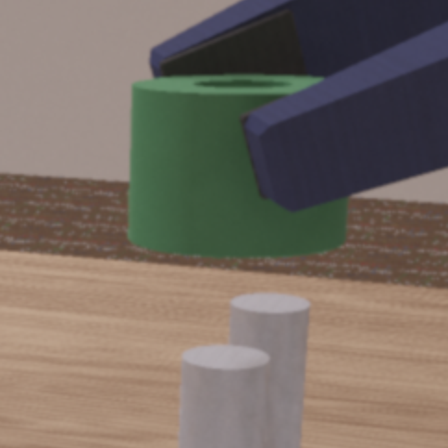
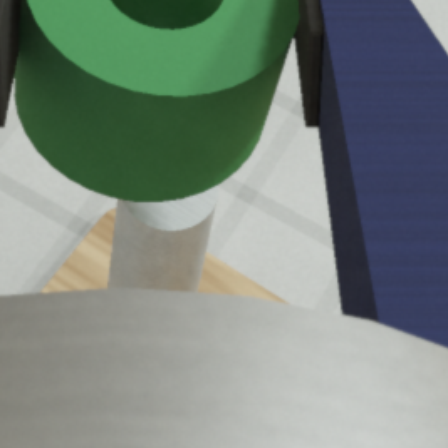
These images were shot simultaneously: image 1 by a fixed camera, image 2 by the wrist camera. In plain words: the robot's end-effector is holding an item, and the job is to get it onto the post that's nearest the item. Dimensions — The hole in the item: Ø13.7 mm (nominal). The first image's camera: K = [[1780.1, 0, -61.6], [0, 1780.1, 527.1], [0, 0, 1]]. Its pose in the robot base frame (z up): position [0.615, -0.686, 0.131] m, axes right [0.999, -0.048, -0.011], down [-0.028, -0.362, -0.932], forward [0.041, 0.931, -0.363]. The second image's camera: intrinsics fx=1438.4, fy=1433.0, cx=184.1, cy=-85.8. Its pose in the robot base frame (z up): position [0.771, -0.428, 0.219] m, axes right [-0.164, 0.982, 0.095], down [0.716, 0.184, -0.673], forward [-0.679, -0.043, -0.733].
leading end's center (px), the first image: [235, 239]
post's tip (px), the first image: [225, 356]
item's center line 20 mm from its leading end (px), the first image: [242, 96]
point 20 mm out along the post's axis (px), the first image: [232, 223]
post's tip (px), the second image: [169, 186]
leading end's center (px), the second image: [141, 92]
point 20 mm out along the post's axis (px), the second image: [183, 97]
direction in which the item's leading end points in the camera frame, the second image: [-0.14, 0.66, 0.74]
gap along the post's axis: 18.8 mm
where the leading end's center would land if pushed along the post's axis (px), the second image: [130, 175]
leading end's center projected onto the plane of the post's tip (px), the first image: [229, 366]
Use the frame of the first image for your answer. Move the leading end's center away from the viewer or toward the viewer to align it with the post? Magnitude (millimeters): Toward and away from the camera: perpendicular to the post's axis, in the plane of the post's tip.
away, 5.1 mm
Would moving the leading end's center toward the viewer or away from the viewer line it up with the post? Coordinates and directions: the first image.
away
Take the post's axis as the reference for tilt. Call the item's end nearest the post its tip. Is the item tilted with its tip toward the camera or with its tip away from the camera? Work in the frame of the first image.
It's tilted 2.6° with its tip toward the camera.
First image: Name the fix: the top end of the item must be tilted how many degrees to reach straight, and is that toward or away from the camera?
2.6 degrees toward the camera
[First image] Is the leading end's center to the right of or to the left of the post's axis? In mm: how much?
right, 0.6 mm
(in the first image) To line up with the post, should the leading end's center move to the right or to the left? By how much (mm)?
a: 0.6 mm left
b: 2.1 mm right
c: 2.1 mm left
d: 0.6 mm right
a
